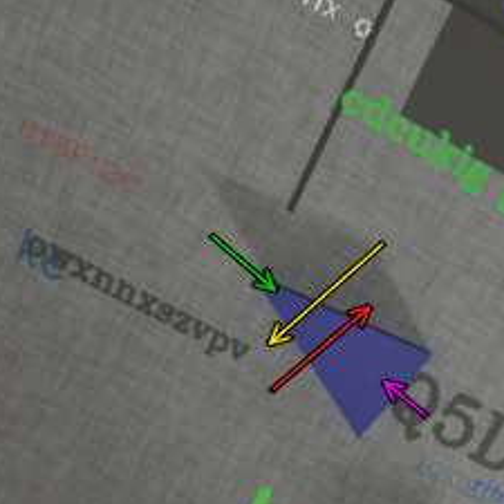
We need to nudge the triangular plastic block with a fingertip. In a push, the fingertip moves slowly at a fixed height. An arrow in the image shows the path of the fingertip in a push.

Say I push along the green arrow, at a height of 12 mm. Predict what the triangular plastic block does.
It slides along with almost no turn.
